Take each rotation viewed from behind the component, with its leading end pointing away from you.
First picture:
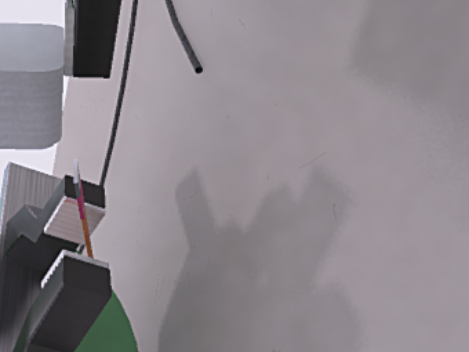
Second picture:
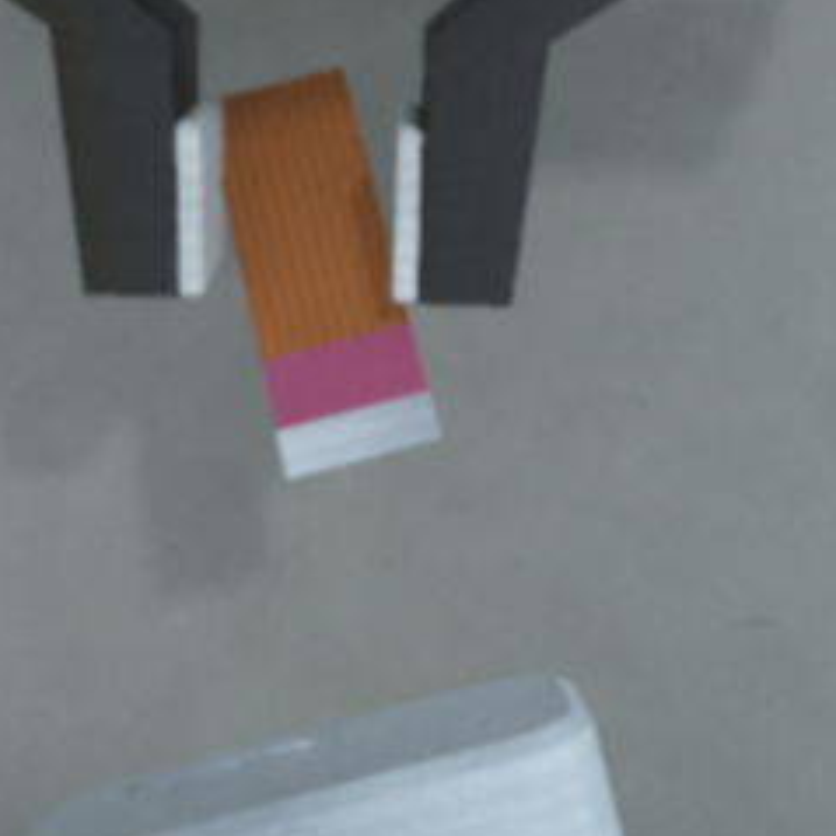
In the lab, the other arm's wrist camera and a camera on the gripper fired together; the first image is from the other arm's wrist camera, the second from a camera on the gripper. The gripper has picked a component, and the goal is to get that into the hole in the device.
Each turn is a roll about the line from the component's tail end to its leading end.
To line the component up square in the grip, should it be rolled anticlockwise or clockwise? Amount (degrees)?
Anticlockwise, 3°
